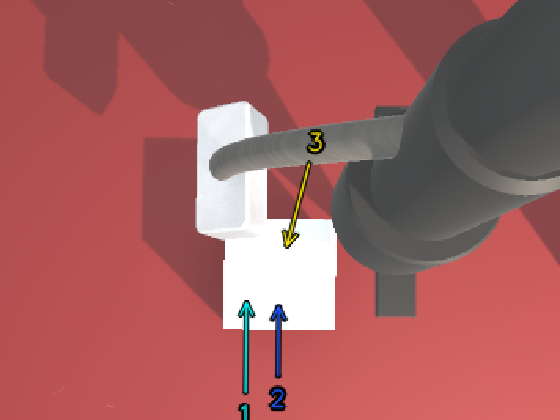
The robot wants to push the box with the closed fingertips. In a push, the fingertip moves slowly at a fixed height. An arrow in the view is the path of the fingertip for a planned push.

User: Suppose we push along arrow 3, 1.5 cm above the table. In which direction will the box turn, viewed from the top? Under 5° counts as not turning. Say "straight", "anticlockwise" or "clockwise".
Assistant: straight

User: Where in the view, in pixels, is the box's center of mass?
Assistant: [278, 277]

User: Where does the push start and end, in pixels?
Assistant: From [309, 163] to [287, 245]
